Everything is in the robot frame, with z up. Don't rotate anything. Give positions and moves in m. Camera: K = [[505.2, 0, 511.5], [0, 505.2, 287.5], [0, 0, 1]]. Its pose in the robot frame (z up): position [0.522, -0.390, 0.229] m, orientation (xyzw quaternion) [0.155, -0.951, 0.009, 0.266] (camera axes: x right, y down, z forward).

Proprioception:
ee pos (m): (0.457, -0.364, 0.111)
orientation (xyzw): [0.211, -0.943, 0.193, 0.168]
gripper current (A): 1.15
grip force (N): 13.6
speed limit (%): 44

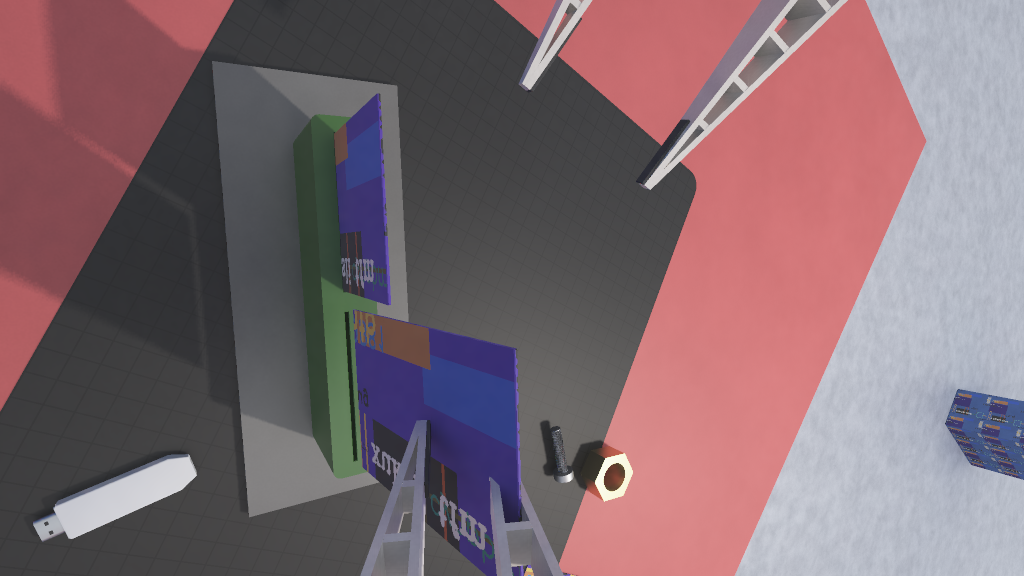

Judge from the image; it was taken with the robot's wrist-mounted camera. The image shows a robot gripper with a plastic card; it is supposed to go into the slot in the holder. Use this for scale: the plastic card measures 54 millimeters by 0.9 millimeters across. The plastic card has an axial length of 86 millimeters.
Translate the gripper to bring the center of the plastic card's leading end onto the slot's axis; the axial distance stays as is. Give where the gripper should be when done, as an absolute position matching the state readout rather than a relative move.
(0.456, -0.362, 0.111)
